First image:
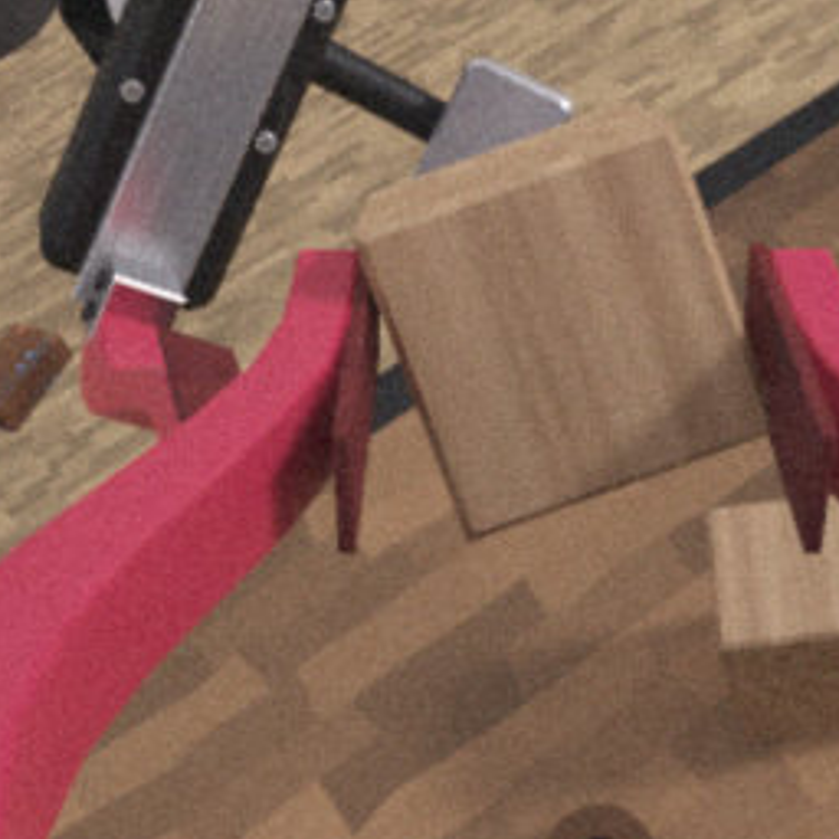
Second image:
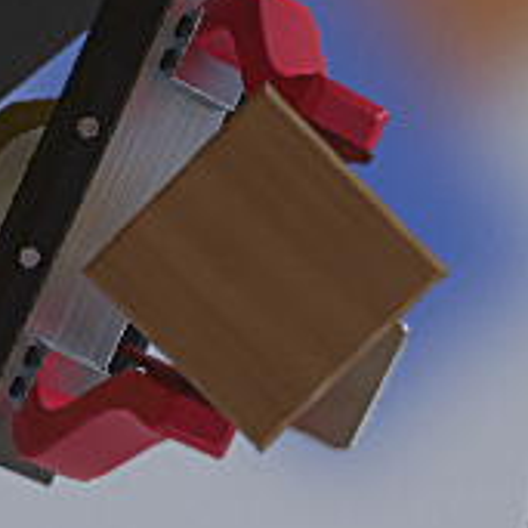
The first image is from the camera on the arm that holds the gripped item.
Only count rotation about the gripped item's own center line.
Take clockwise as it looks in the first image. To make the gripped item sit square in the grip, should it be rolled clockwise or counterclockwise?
Clockwise

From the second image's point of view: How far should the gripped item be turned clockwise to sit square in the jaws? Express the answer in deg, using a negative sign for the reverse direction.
-20

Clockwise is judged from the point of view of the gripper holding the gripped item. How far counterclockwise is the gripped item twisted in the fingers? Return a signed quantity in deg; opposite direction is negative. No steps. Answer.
+20

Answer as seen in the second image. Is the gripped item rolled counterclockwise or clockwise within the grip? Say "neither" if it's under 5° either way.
Clockwise
